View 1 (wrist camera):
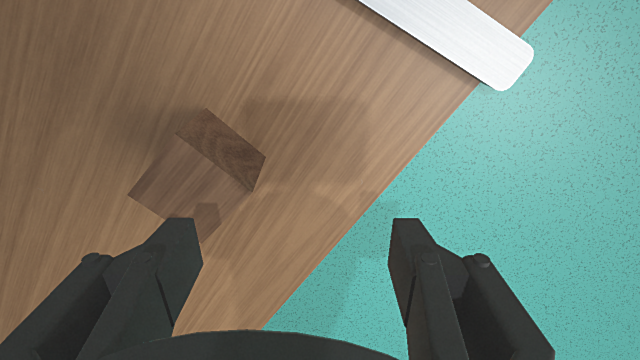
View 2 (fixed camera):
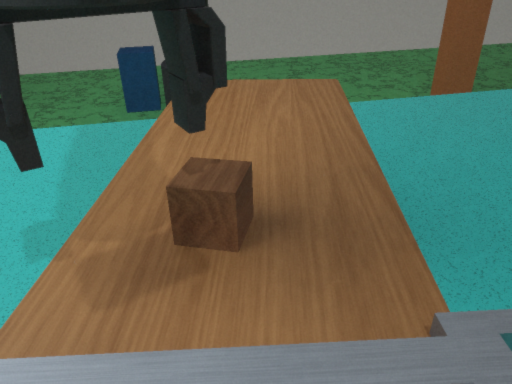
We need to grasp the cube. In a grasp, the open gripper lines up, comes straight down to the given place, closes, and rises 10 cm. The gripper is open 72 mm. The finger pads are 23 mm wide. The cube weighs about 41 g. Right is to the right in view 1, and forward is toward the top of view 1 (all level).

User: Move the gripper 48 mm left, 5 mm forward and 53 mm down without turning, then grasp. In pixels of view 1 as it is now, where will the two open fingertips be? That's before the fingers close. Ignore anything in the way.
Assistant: [138, 169] and [277, 169]

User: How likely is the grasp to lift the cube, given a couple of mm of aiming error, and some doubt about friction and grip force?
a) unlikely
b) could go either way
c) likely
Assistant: c

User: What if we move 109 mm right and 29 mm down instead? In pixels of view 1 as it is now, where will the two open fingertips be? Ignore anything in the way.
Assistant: [459, 202] and [618, 203]

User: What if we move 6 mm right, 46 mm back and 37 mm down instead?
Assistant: [248, 266] and [380, 266]

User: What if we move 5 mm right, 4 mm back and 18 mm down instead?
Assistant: [225, 223] and [391, 223]

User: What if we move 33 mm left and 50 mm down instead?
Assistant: [168, 180] and [307, 180]

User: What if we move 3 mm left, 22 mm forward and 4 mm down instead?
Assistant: [182, 185] and [384, 185]

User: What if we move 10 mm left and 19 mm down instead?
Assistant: [191, 213] and [359, 213]

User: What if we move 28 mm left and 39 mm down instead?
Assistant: [167, 191] and [316, 191]

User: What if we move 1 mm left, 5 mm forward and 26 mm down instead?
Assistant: [213, 196] and [376, 196]
